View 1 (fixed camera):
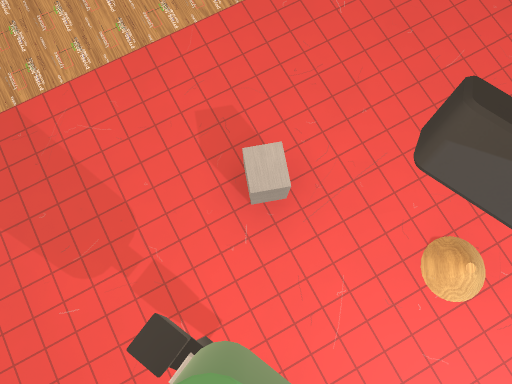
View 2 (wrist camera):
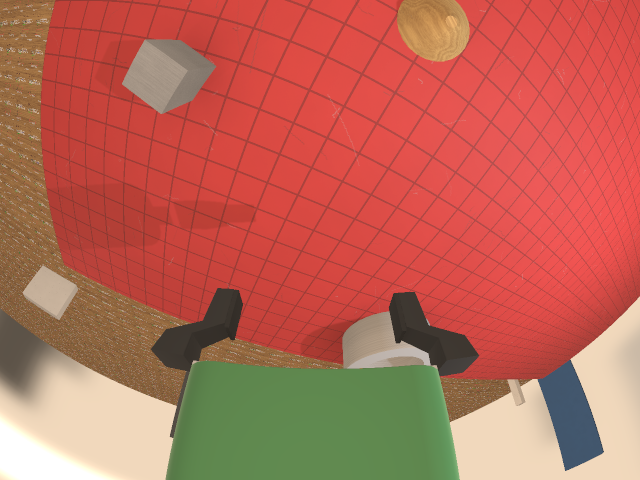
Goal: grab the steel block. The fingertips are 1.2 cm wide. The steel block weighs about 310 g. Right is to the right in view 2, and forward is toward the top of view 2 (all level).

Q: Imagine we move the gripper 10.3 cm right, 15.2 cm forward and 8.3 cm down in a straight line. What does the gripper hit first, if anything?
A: The cone
